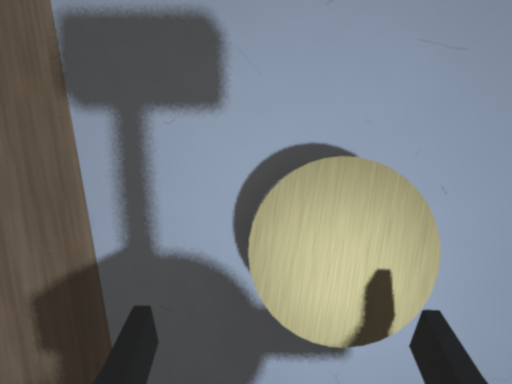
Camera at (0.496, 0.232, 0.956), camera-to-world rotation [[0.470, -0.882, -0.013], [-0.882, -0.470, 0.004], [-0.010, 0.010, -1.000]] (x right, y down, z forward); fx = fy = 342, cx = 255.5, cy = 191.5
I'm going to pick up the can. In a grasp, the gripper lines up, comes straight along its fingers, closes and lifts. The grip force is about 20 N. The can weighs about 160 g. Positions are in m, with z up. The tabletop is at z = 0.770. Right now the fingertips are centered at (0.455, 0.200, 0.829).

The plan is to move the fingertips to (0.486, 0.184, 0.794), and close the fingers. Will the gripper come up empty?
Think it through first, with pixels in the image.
Open fingertips: (236, 254) and (441, 256)
Their height above the table: 0.024 m
Way in: clear.
The fingers overlap it by 0.018 m from their tips.
Width at the pads: 0.084 m
Once gripped, the pads press on it head-on.
Weight: about 160 g
Center of mass: (335, 245)
The pads can hold that.
Answer: No

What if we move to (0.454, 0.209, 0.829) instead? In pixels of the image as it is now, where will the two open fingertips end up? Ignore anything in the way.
(134, 314) and (394, 318)

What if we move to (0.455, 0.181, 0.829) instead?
(200, 349) and (460, 353)
